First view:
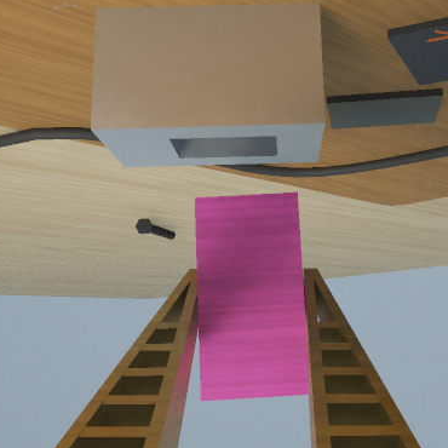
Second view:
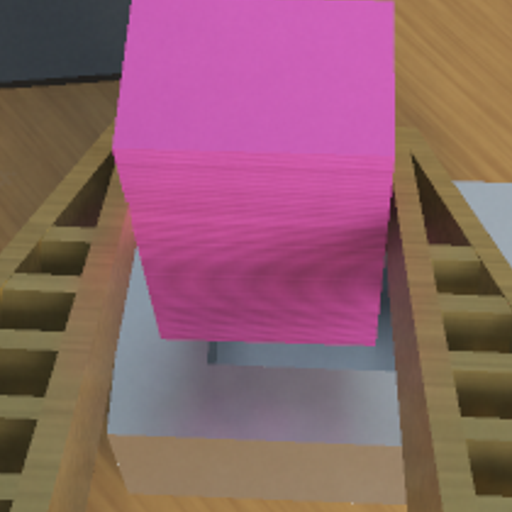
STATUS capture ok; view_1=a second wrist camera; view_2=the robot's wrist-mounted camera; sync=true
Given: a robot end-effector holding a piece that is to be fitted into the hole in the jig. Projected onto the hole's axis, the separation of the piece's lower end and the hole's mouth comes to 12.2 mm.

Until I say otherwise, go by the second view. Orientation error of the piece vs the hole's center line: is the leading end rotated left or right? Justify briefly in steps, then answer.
Leading end at (271, 275)
30 mm back along its center line: (261, 124)
If it were straight, that would be at (272, 137)
The difference has a component of 11.2 px left
At about 12.65 px/mm, that's 11.2 / 12.65 = 0.9 mm
Its rear end leans asin(0.9 / 30) = 2° that way, so its leading end points right
=> right
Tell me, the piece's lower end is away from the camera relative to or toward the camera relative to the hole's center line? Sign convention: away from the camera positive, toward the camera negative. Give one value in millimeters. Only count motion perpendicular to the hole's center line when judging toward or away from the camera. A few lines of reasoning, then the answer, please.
The second view: leading end at (271, 275), hole at (315, 297)
The first view: leading end at (247, 200), hole at (225, 147)
Let g be the gap along the axis, d the offset away from the second view's camera, and s the offset to the right in the second view
s ≈ -4.6 mm
In the second view it looks 1.7 mm out along the axis: 0.34 g + 0.94 d + 0.04 s = 1.7
In the first view it looks 10.9 mm out along the axis: 0.96 g + 0.28 d + 0.02 s = 10.9
Solving: g = 12.1 mm, d = -2.4 mm
=> -2.4
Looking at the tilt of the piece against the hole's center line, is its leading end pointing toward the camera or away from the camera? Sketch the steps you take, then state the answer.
Leading end at (271, 275)
30 mm back along its center line: (261, 124)
If it were straight, that would be at (272, 137)
The difference has a component of 11.9 px away from the camera
At about 11.42 px/mm, that's 11.9 / 11.42 = 1.0 mm
Its rear end leans asin(1.0 / 30) = 2° that way, so its leading end points toward the camera
=> toward
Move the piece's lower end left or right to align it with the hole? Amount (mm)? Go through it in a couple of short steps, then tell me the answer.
Leading end at (271, 275), hole at (315, 297)
Gap along the axis ≈ 12.2 mm
Pushed straight in, it lands at (270, 317)
Its miss has a component of 44.0 px left
Scale that way ≈ 9.52 px/mm
Offset = 44.0 / 9.52 = 4.6 mm
=> right, 4.6 mm
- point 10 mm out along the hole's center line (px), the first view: (226, 193)
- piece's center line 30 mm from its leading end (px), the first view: (254, 350)
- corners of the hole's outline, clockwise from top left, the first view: (168, 138), (276, 136), (277, 155), (179, 158)
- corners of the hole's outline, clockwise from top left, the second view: (217, 226), (418, 234), (420, 372), (206, 363)
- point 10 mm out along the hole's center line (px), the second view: (318, 262)
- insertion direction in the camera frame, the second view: [-0.02, 0.56, 0.83]
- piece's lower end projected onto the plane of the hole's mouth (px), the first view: (246, 143)
